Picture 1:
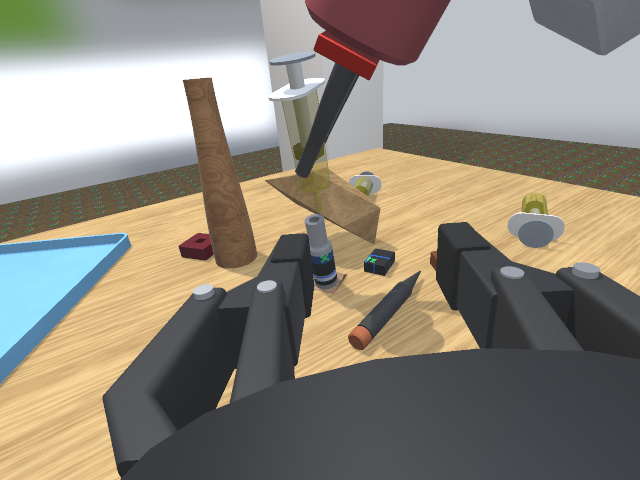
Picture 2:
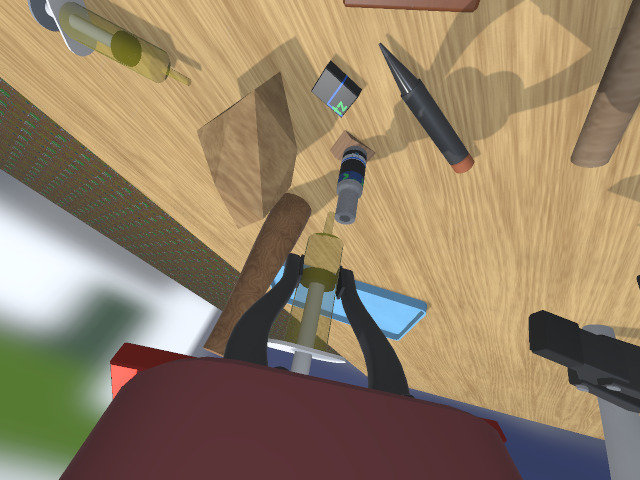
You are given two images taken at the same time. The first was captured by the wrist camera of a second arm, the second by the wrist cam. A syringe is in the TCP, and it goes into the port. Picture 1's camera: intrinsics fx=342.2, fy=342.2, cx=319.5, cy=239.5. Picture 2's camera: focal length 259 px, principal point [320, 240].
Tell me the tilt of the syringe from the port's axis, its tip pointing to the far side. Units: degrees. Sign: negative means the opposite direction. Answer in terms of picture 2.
0.1
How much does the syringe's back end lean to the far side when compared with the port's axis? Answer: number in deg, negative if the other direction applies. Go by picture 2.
-0.1
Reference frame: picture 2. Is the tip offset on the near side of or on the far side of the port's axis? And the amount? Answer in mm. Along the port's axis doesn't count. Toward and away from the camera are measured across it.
near side, 4 mm
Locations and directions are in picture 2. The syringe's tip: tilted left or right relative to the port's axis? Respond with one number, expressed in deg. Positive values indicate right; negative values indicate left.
0.3
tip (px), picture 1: [319, 210]
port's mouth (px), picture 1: [314, 219]
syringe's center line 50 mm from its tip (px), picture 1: [306, 139]
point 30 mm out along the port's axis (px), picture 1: [306, 178]
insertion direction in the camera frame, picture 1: [0.15, 0.80, 0.58]
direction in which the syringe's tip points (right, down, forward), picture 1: [0.15, 0.80, 0.58]
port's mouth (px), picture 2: [344, 218]
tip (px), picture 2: [331, 213]
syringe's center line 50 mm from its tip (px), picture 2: [315, 292]
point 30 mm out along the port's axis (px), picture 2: [337, 262]
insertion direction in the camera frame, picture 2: [0.18, -0.85, 0.49]
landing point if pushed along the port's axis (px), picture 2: [331, 212]
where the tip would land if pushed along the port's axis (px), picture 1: [319, 211]
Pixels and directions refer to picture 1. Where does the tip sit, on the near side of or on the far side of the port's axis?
far side
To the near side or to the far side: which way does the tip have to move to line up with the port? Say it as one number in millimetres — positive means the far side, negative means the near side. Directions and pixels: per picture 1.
-8
